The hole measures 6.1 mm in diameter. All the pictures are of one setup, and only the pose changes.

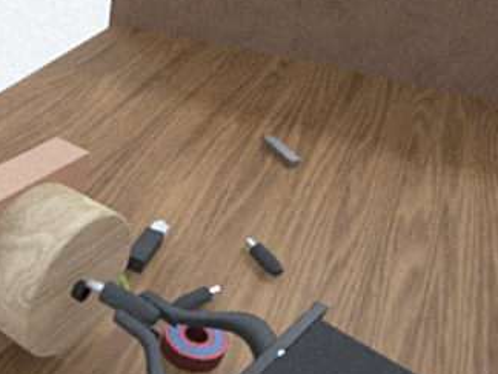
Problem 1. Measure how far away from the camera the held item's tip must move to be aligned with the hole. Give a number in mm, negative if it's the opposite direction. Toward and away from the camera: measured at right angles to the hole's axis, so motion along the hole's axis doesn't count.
7.4
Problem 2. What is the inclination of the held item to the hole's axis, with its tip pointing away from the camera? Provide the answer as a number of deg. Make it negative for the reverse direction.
-1.9
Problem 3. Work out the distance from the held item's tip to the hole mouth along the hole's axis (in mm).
1.2

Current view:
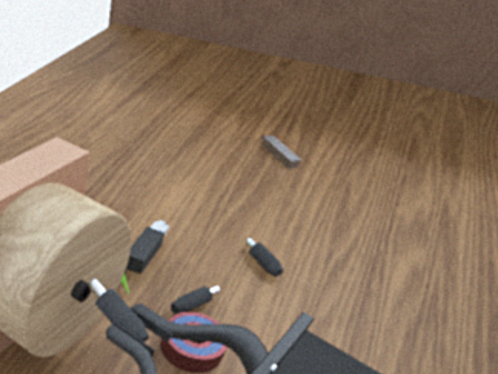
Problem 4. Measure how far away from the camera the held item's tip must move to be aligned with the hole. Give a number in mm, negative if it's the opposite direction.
7.9
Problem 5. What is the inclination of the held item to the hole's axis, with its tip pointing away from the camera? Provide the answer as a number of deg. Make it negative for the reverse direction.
0.0
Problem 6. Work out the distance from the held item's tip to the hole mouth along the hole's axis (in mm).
3.4

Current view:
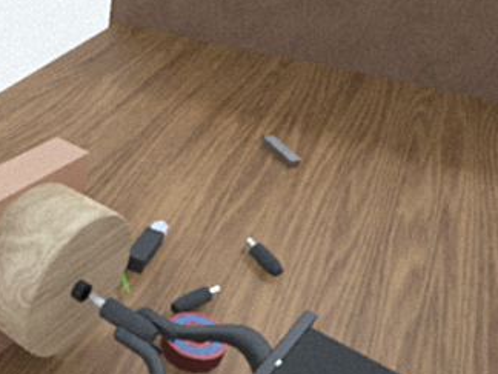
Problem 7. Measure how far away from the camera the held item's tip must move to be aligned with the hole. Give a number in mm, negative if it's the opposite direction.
0.0
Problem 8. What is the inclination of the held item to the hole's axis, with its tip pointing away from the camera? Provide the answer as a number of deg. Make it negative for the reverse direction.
0.0
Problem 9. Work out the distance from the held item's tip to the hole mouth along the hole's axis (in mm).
3.2

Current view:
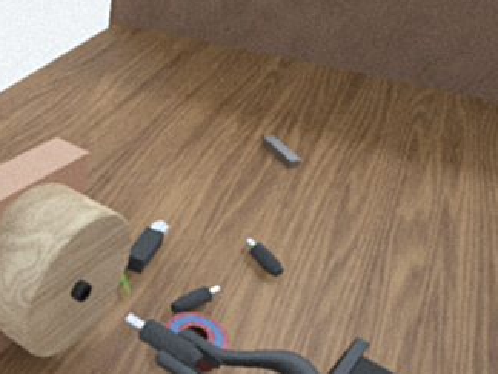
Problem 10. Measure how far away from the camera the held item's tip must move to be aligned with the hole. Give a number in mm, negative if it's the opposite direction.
1.5
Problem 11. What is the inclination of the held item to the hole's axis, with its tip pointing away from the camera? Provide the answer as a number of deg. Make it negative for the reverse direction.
0.0
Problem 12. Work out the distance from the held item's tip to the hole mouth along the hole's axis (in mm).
27.7

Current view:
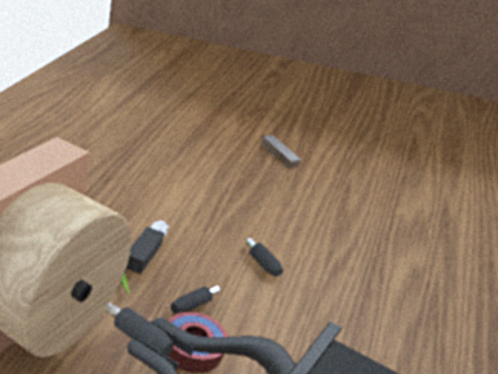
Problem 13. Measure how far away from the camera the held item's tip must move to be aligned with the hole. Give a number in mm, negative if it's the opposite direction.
1.3
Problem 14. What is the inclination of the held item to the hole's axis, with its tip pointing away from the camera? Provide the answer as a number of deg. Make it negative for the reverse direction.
11.4
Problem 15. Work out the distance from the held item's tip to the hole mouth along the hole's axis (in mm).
15.4

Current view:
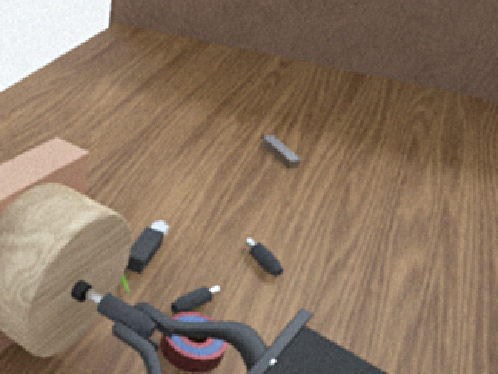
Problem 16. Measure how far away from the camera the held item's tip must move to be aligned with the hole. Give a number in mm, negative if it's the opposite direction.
-0.9
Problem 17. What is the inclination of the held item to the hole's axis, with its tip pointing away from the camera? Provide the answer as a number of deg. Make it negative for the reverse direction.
-1.6
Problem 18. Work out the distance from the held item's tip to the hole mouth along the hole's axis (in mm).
0.2

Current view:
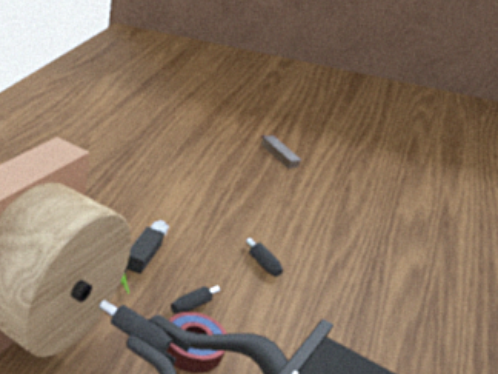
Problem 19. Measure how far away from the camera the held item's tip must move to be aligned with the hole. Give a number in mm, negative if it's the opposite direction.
0.0
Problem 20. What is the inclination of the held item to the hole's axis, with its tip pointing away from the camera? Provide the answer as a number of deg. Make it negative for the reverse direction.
0.1
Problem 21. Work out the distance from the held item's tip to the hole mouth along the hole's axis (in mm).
11.0

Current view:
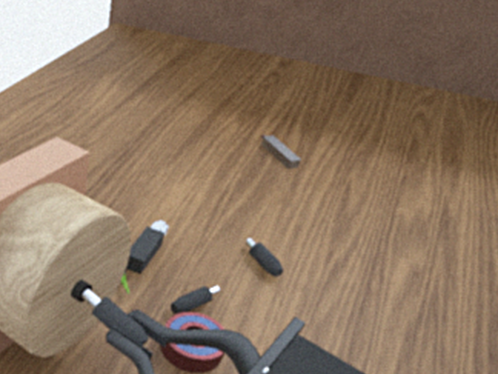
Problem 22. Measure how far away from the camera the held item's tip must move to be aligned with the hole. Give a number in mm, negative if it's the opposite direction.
2.9
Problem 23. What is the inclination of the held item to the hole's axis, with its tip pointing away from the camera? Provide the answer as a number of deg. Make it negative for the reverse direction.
-8.3
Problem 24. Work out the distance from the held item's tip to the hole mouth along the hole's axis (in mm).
0.5
